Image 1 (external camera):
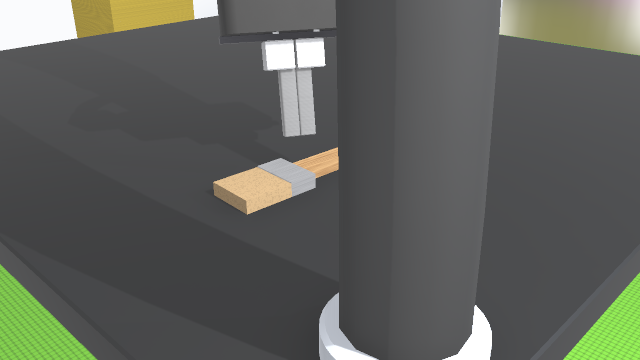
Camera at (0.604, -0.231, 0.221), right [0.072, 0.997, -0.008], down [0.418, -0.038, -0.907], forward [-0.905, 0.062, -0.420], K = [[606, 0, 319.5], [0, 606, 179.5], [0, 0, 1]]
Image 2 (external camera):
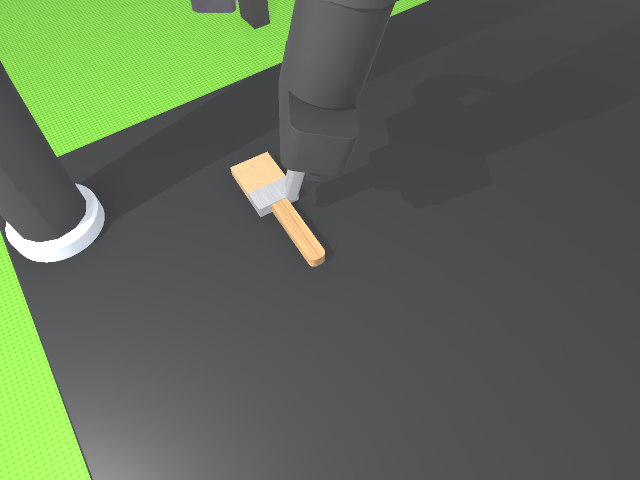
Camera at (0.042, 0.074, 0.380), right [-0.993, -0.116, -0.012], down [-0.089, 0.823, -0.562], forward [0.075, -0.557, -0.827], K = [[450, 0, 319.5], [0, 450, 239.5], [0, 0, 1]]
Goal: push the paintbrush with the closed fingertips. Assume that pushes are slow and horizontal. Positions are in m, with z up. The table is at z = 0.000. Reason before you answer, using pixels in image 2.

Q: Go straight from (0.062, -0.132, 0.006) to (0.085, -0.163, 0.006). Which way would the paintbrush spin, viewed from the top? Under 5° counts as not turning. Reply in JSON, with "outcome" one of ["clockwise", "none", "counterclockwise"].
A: Center of mass: (276, 200)
Path: (328, 280) to (308, 250)
The line of the push goes through the center of mass.
That leaves almost no lever to turn it.
Answer: {"outcome": "none"}
